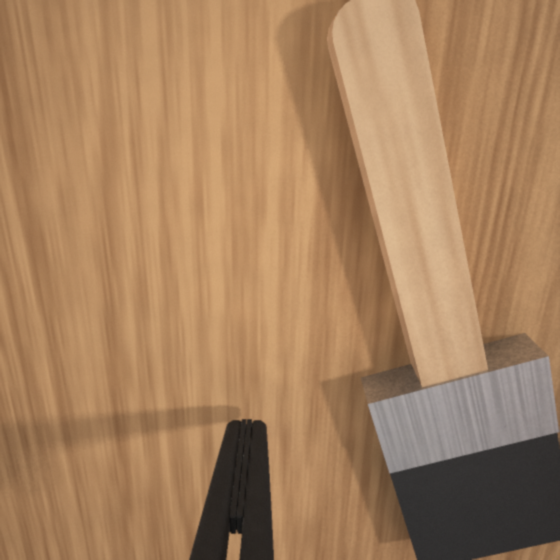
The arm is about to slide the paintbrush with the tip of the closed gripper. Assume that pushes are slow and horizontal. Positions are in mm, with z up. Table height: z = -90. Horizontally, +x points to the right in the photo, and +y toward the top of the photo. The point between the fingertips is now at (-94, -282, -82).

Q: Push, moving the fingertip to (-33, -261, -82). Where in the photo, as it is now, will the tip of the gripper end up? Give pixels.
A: (461, 365)

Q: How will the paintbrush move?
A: It slides, and turns clockwise by about 15° (seen from above).
